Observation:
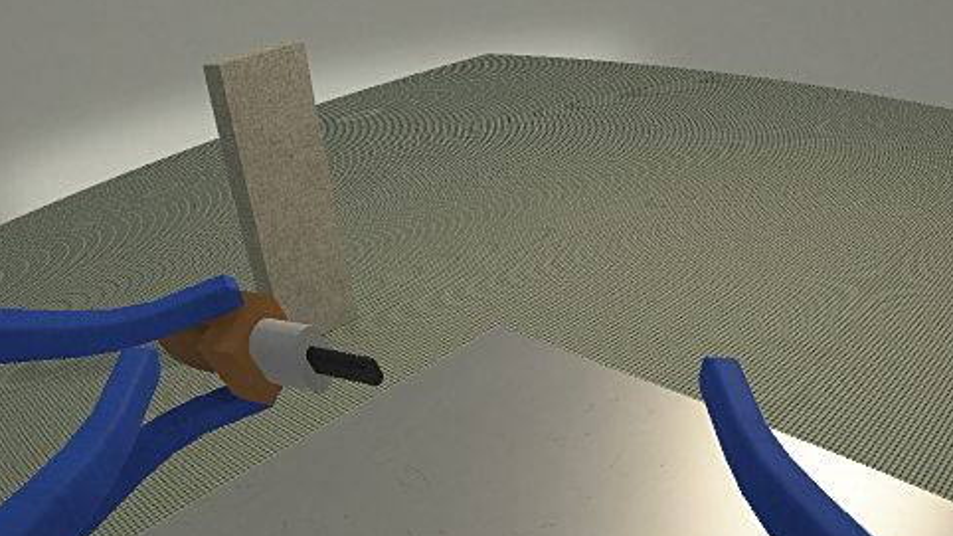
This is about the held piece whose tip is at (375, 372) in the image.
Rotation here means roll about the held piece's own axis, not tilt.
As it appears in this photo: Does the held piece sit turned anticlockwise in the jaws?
Yes
